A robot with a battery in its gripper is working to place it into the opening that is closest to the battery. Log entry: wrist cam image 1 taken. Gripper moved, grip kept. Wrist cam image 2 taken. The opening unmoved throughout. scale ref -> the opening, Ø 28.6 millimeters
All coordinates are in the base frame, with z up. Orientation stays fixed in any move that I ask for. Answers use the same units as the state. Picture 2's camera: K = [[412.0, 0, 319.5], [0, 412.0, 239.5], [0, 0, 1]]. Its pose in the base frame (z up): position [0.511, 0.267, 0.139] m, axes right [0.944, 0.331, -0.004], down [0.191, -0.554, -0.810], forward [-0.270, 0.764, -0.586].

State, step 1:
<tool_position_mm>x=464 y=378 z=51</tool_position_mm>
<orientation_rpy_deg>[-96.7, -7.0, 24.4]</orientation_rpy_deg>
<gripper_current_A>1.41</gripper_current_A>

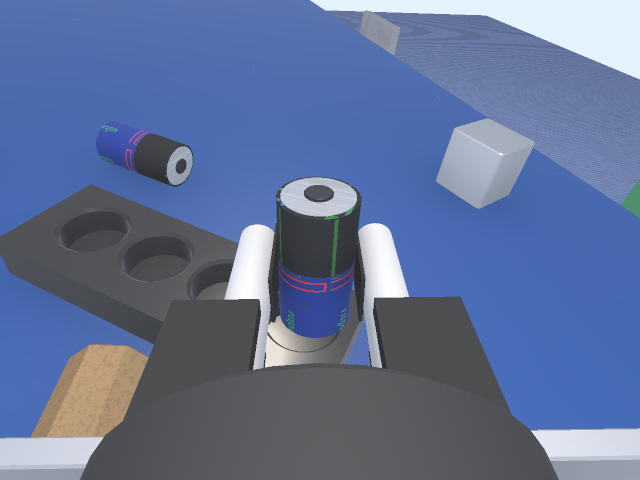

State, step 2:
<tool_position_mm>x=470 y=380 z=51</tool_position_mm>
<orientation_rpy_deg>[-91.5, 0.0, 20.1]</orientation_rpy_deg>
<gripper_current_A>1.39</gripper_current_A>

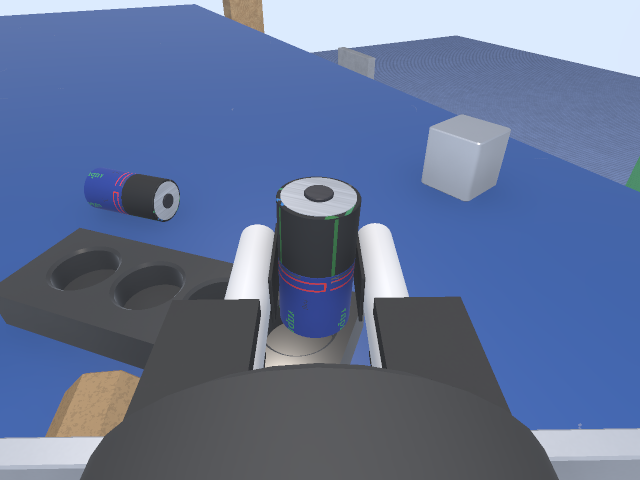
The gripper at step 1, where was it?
x=464 y=378 z=51
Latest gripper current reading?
1.39 A
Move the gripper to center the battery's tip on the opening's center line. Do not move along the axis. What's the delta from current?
x=-6 y=-1 z=0
